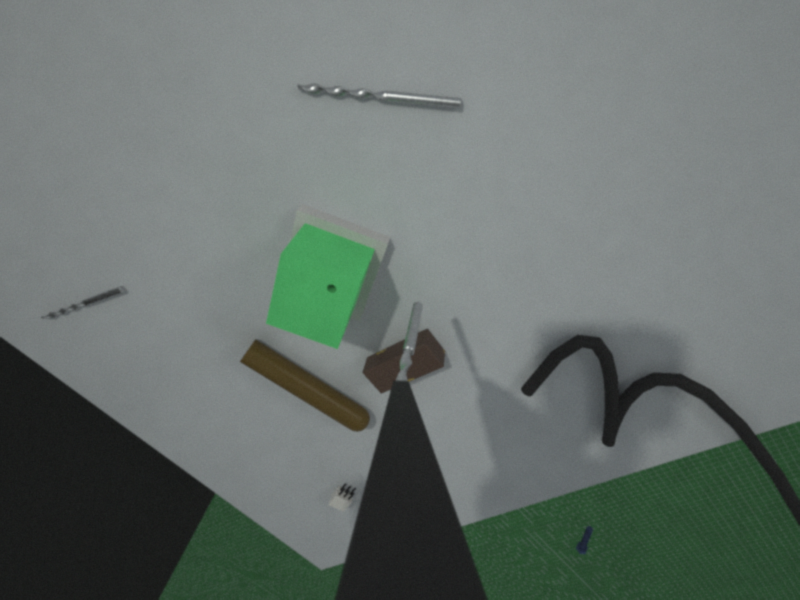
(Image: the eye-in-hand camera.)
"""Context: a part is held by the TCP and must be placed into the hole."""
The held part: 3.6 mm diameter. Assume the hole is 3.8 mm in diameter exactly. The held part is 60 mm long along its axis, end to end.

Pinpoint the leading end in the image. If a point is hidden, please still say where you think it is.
(417, 305)
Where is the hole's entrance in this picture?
(331, 288)
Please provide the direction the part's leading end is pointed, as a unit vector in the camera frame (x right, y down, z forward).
[0.14, -0.52, 0.84]
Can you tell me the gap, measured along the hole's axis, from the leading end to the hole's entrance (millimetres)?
8.7 mm
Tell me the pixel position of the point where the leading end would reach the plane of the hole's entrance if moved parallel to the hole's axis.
(420, 292)
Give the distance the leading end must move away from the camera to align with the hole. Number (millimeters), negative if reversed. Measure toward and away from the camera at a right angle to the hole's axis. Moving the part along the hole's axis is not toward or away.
11.9
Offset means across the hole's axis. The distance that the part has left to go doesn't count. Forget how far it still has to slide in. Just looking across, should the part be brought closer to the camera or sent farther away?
farther away
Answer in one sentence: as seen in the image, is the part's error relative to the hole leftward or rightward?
Its error is rightward.
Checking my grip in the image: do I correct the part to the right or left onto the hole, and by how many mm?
Left, 32.0 mm
